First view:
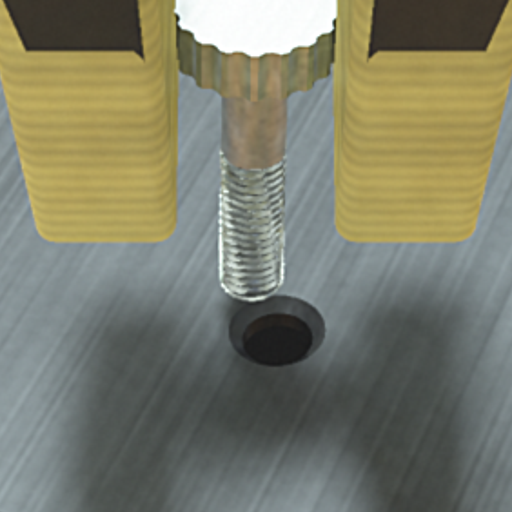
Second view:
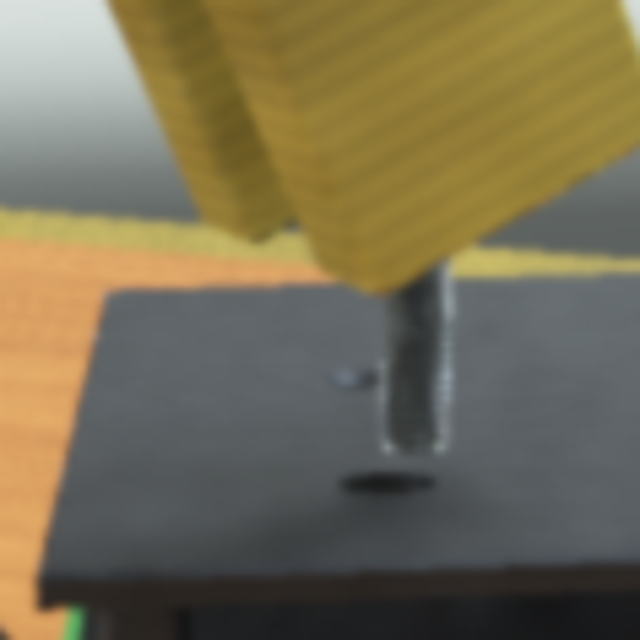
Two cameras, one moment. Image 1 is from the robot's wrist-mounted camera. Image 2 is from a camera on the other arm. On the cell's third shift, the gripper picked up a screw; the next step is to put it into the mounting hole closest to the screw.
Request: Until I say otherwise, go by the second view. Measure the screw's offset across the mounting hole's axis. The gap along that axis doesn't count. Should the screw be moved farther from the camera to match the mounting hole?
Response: No
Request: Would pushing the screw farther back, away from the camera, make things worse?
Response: Yes
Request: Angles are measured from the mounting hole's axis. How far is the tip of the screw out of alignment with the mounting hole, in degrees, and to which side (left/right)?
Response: 3.0 degrees, left
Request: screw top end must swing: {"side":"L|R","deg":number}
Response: {"side":"L","deg":3.0}
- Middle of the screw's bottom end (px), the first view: [251, 280]
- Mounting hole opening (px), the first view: [276, 330]
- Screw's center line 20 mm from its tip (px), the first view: [256, 28]
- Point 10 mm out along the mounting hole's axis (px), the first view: [270, 215]
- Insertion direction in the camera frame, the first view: [0.04, 0.70, 0.71]
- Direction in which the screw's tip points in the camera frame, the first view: [-0.02, 0.72, 0.69]
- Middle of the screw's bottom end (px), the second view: [413, 444]
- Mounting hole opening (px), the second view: [384, 483]
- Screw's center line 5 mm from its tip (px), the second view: [416, 361]
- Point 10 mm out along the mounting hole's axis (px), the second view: [379, 312]
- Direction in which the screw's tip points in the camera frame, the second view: [-0.02, 0.94, 0.33]
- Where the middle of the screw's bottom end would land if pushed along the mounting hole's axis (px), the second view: [414, 473]
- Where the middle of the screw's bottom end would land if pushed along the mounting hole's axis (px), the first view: [252, 299]
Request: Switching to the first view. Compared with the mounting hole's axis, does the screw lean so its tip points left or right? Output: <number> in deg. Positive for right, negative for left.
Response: -3.5
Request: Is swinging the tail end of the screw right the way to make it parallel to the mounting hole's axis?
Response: No
